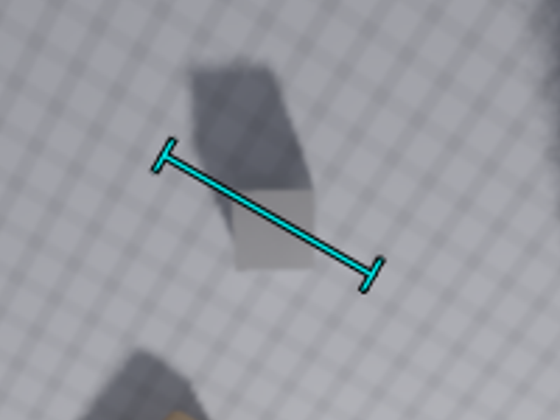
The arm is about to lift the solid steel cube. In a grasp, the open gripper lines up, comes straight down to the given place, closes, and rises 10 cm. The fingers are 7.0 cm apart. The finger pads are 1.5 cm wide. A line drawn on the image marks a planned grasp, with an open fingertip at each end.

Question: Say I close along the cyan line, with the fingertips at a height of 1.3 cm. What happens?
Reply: It's held firmly, and lifts cleanly.
